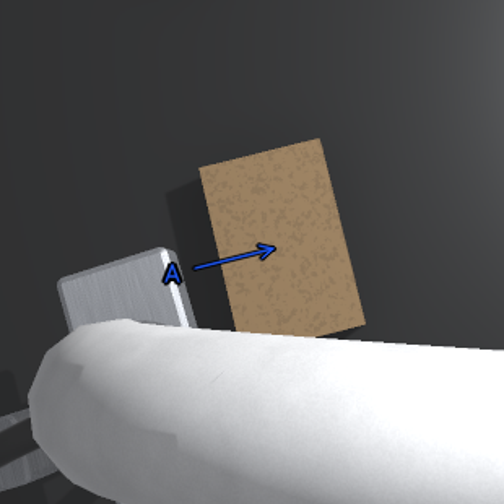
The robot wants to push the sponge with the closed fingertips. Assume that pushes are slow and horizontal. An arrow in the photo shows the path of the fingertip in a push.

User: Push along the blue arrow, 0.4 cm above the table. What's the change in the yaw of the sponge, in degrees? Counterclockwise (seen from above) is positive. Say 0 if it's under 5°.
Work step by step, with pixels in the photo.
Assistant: The push goes from (194, 268) to (272, 248).
In the photo, it goes mostly right.
The center of mass is at (283, 247).
The push's line passes through the center of mass.
Pushing right, through the center of mass, slides it with almost no turn.
Answer: 0
